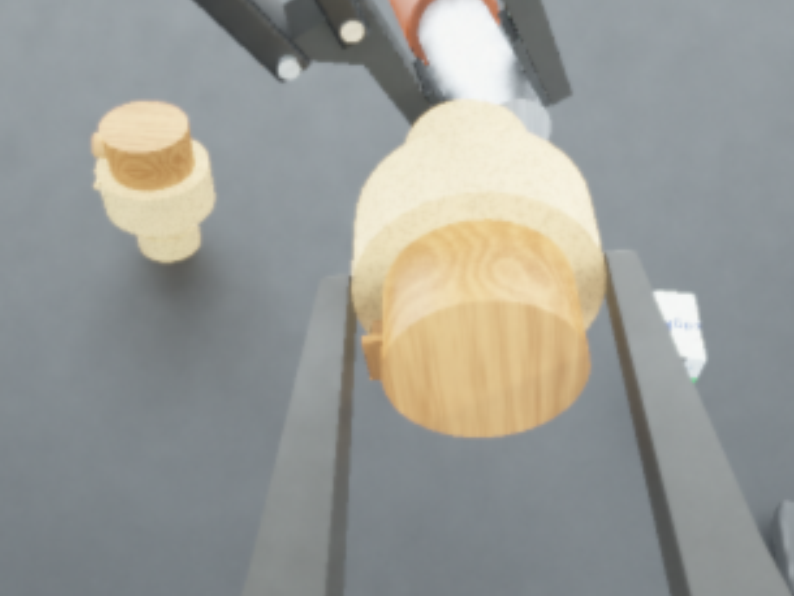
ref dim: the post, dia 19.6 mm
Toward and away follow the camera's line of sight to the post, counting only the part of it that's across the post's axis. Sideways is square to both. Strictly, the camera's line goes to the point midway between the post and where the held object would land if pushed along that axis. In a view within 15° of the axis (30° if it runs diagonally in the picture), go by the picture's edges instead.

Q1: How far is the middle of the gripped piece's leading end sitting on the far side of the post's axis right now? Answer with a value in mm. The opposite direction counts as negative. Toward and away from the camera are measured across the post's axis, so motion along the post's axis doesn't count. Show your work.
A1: Leading end at (467, 154), post at (510, 136)
Gap along the axis ≈ 8.6 mm
Pushed straight on, it lands at (456, 131)
Its miss has a component of 29.4 px closer to the camera
Scale that way ≈ 3.48 px/mm
Offset = 29.4 / 3.48 = 8.4 mm
=> -8.4
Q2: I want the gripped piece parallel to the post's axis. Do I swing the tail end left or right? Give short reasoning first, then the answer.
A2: Leading end at (467, 154)
50 mm back along its center line: (480, 318)
If it were straight, that would be at (541, 320)
The difference has a component of 52.6 px left
At about 5.59 px/mm, that's 52.6 / 5.59 = 9.4 mm
Its tail end leans asin(9.4 / 50) = 11° that way, so its leading end points right
=> Right
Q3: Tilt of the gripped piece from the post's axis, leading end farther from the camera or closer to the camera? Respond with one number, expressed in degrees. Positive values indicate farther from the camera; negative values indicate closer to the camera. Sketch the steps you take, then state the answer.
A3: Leading end at (467, 154)
50 mm back along its center line: (480, 318)
If it were straight, that would be at (541, 320)
The difference has a component of 22.5 px closer to the camera
At about 3.5 px/mm, that's 22.5 / 3.5 = 6.4 mm
Its tail end leans asin(6.4 / 50) = 7° that way, so its leading end points farther from the camera
=> 7
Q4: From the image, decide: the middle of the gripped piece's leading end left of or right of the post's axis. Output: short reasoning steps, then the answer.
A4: Leading end at (467, 154), post at (510, 136)
Gap along the axis ≈ 8.6 mm
Pushed straight on, it lands at (456, 131)
Its miss has a component of 45.7 px left
Scale that way ≈ 4.47 px/mm
Offset = 45.7 / 4.47 = 10.2 mm
=> Left
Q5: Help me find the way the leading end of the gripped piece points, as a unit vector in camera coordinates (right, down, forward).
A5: [-0.03, -0.74, 0.67]
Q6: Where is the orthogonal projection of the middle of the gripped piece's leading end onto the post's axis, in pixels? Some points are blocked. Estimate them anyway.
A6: (521, 159)
